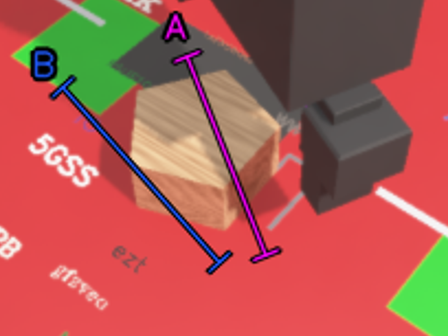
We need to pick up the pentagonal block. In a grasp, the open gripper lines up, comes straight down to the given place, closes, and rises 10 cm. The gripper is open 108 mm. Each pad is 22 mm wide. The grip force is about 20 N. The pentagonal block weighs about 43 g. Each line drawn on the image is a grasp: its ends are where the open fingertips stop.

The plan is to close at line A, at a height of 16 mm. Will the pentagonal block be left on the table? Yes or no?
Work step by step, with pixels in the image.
Open fingertips: (187, 56) and (265, 255)
Way in: clear.
The fingers overlap it by 13 mm from their tips.
Width at the pads: 58 mm
Once gripped, the pads press on it head-on.
Weight: about 43 g
Center of mass: (200, 148), 8 mm horizontally from the middle of where it's gripped
The pads can hold that.
Answer: No
